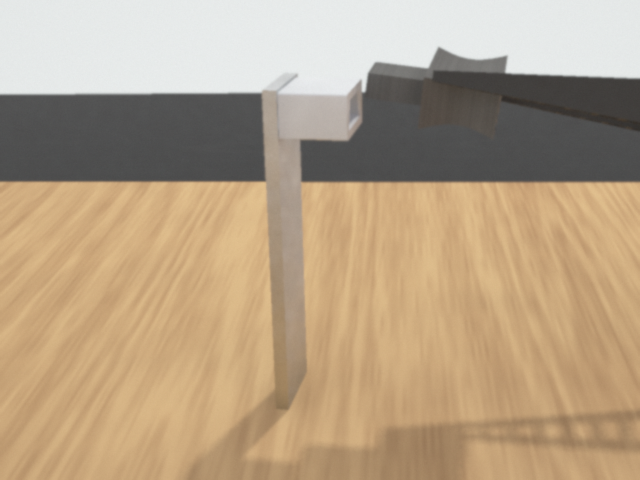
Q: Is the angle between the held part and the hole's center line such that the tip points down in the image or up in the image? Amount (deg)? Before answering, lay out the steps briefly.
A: Tip at (370, 78)
50 mm back along its center line: (489, 94)
If it were straight, that would be at (490, 80)
The difference has a component of 13.6 px down in the image
At about 2.47 px/mm, that's 13.6 / 2.47 = 5.5 mm
Its rear end leans asin(5.5 / 50) = 6° that way, so its tip points up in the image
=> 6° up

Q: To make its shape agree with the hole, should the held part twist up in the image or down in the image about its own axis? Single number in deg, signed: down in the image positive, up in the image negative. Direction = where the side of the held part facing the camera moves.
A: -5

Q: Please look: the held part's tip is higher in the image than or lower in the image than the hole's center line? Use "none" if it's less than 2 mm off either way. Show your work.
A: Tip at (370, 78), hole at (354, 108)
Gap along the axis ≈ 2.3 mm
Pushed straight in, it lands at (364, 78)
Its miss has a component of 30.7 px up in the image
Scale that way ≈ 2.46 px/mm
Offset = 30.7 / 2.46 = 12.5 mm
=> higher

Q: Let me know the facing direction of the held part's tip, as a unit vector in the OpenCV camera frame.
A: [-0.97, -0.16, 0.17]

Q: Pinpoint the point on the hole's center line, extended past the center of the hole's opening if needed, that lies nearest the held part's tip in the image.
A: (360, 108)
